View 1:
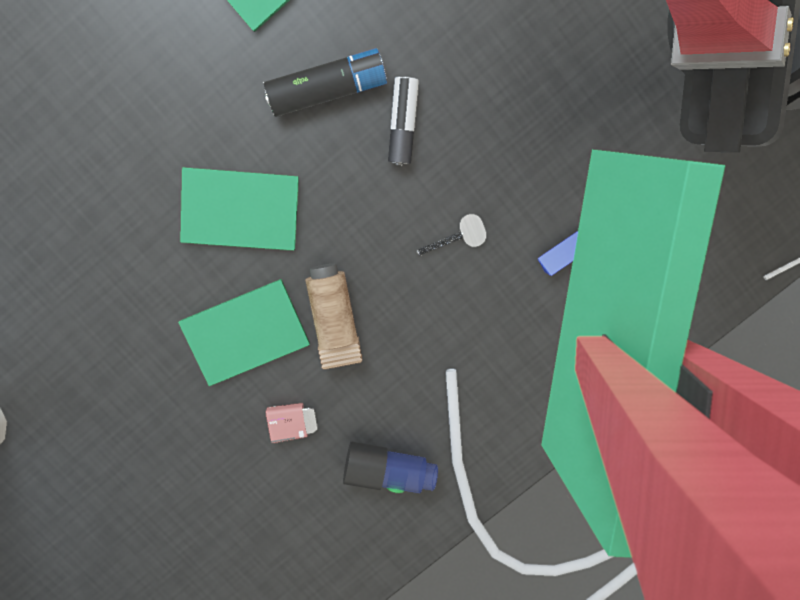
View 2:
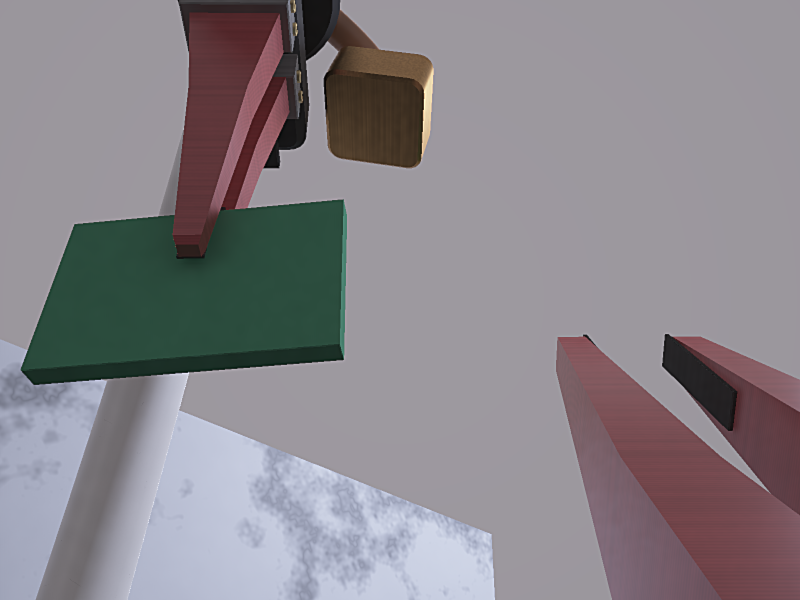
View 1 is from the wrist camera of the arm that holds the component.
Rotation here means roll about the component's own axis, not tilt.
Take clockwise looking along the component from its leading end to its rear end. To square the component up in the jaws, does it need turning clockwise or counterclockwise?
clockwise
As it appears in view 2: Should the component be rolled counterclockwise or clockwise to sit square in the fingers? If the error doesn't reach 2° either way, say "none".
clockwise
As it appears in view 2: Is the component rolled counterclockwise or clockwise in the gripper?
counterclockwise
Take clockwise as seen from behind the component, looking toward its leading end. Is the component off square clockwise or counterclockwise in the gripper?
clockwise
